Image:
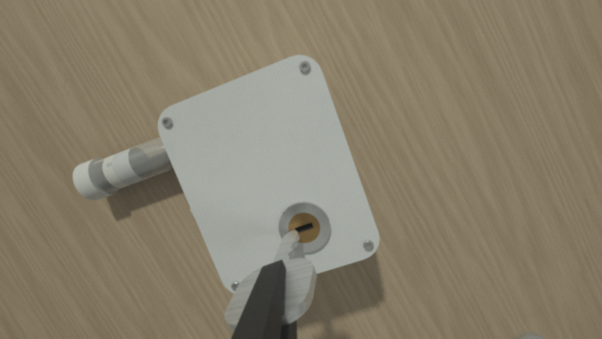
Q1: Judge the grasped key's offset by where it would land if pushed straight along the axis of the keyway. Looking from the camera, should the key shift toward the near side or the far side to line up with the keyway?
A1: Near side

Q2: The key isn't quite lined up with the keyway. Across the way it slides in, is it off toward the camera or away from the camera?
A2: away

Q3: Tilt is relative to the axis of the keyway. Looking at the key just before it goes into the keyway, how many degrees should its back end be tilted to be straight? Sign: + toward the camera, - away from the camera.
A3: +9°

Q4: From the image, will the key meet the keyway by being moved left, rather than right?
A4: No

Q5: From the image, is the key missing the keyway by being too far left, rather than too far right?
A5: Yes

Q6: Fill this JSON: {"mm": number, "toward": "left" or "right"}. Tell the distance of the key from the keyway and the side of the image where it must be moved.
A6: {"mm": 4, "toward": "right"}
